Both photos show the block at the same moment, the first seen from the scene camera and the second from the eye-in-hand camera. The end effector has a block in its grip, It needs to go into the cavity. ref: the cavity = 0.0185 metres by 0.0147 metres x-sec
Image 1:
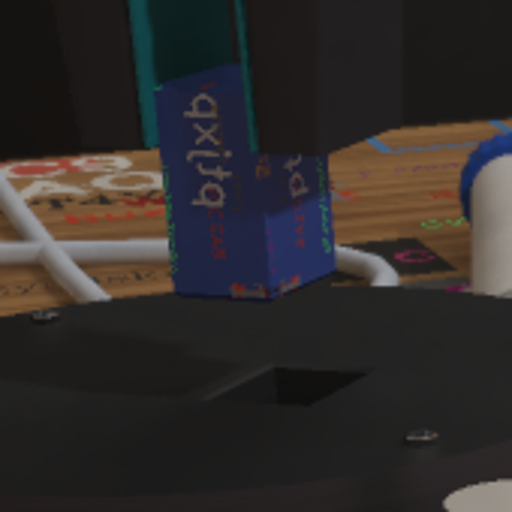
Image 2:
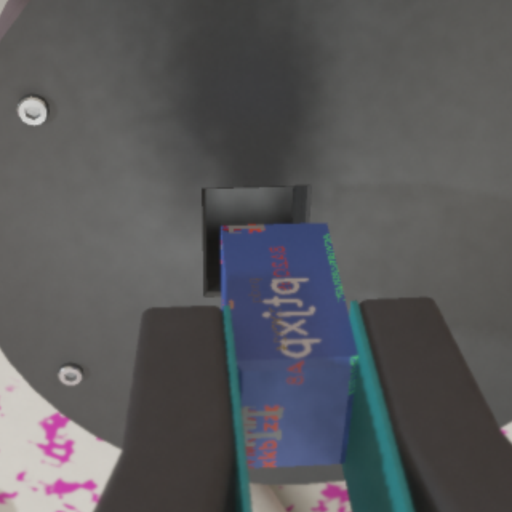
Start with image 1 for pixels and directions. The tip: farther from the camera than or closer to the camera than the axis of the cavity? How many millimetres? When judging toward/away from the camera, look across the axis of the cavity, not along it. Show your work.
Image 1: tip at (257, 287), cavity at (290, 383)
Image 2: tip at (271, 274), cavity at (255, 243)
Let g be the gap along the axis, d the offset away from image 1's camera, and s the offset to the right in image 1
s ≈ -3.0 mm
In image 1 it looks 12.8 mm out along the axis: 0.97 g + 0.25 d = 12.8
In image 2 it looks 4.5 mm out along the axis: 0.58 g + 0.76 d + 0.3 s = 4.5
Solving: g = 14.1 mm, d = -3.7 mm
Final answer: closer, 3.7 mm
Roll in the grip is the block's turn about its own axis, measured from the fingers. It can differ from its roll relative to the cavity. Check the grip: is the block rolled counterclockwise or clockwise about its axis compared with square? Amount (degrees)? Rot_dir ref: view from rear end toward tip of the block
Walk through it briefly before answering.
Across its tip, its midline runs from (215, 284) to (299, 289)
Square in the fingers, that would run from (215, 284) to (299, 289)
So it's rolled about 0°
Final answer: 0°
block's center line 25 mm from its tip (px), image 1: (239, 94)
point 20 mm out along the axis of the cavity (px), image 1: (275, 235)
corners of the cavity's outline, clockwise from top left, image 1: (204, 398), (273, 363), (373, 369), (307, 404)
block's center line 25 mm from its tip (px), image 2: (291, 404)
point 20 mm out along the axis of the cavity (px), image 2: (268, 329)
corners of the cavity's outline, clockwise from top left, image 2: (205, 191), (308, 188), (301, 291), (207, 294)
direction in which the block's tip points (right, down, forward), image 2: [-0.07, -0.68, 0.73]
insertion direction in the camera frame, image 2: [-0.07, -0.67, 0.74]
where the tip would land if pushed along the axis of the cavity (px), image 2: (261, 217)
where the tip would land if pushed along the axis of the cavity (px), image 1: (267, 392)
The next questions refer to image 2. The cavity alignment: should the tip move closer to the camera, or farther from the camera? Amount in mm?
farther, 4.4 mm
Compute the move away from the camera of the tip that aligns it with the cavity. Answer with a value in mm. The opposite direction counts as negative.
4.4
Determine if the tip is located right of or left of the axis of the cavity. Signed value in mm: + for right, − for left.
1.5
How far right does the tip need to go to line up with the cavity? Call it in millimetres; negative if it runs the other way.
-1.5
